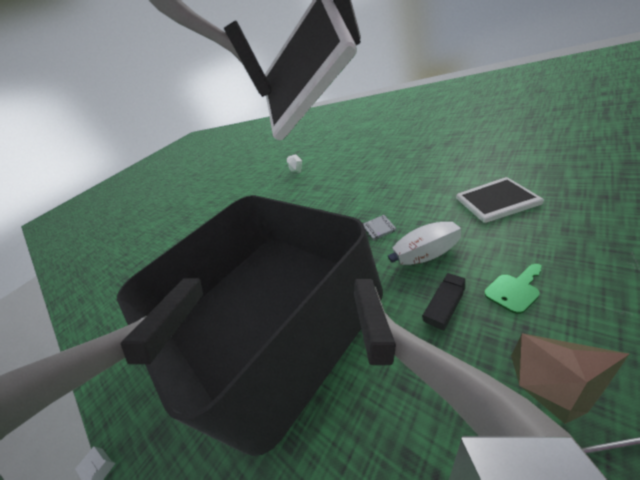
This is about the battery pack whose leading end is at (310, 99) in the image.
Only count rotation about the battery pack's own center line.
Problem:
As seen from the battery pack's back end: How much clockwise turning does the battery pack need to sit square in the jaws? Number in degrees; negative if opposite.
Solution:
-26
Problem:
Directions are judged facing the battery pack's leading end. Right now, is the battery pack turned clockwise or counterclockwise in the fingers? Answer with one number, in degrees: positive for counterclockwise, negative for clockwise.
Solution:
26
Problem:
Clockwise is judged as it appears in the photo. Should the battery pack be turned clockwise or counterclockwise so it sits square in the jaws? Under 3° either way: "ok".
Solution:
clockwise
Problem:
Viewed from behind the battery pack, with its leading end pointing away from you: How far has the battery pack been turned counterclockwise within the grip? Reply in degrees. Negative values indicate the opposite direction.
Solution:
-26
